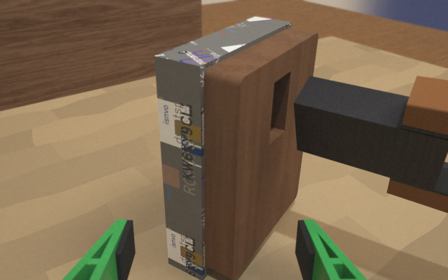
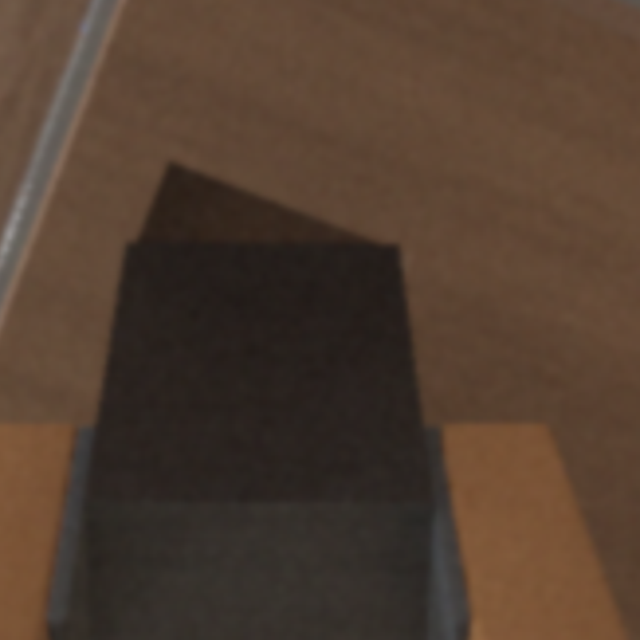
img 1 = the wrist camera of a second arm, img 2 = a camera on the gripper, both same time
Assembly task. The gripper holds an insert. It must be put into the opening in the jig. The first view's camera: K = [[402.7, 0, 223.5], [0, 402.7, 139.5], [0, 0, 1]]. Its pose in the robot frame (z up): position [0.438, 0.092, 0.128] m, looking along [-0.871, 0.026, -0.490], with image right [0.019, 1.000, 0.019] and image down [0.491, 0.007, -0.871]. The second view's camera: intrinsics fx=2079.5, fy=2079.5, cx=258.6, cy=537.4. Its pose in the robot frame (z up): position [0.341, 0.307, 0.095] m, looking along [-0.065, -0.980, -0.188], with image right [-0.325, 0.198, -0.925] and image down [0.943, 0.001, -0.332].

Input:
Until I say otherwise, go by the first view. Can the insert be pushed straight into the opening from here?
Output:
No. Twist the insert 22.4° clockwise, as seen from its back end. Then push it straight in.
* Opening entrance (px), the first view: [279, 108]
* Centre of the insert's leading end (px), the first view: [303, 114]
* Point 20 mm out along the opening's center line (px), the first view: [333, 122]
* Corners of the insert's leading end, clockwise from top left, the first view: [309, 75], [311, 124], [297, 150], [293, 102]
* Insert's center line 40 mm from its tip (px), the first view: [424, 145]
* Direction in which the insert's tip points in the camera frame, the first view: [-0.85, -0.27, 0.45]
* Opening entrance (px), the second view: [264, 274]
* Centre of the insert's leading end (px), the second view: [262, 314]
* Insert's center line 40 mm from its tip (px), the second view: [259, 541]
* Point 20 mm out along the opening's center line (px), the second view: [262, 367]
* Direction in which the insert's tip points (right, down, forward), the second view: [0.01, -0.51, 0.86]
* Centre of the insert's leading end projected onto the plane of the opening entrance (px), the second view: [263, 273]
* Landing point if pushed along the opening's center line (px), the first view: [279, 108]
